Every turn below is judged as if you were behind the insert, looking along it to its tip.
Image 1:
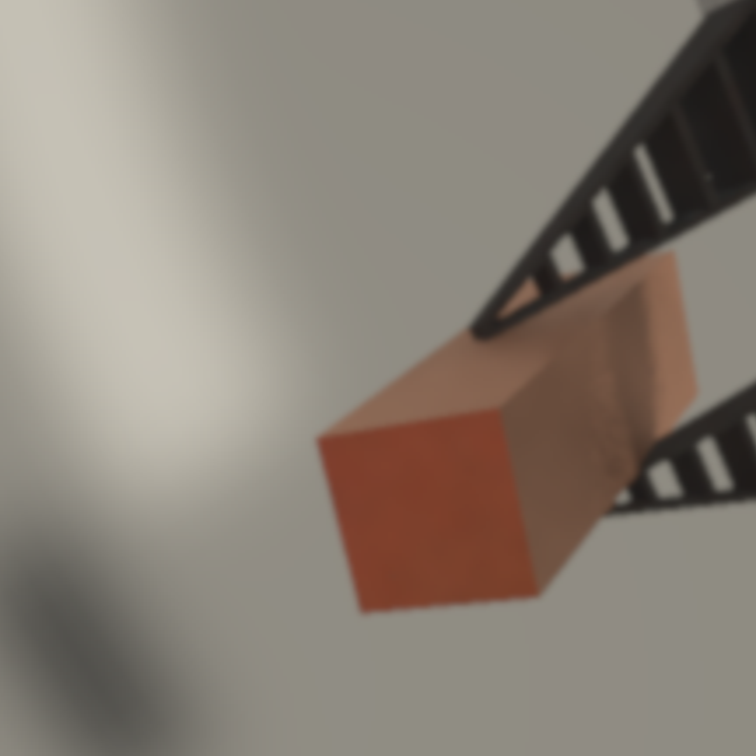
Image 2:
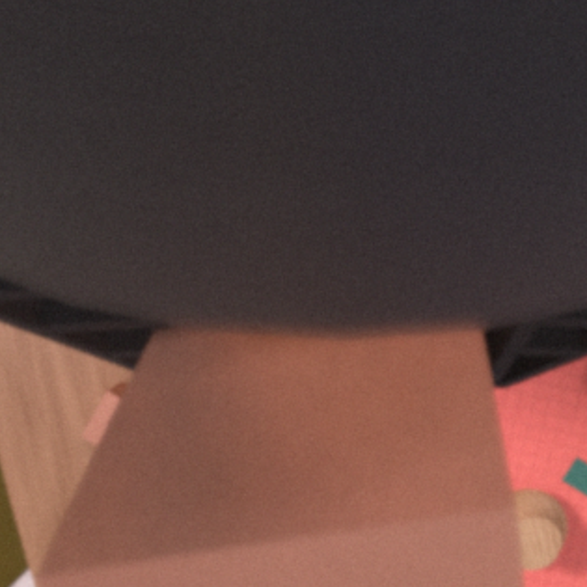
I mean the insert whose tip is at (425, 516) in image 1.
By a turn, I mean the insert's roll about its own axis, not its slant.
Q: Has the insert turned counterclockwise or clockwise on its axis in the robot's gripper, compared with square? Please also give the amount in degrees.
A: Counterclockwise, 12°
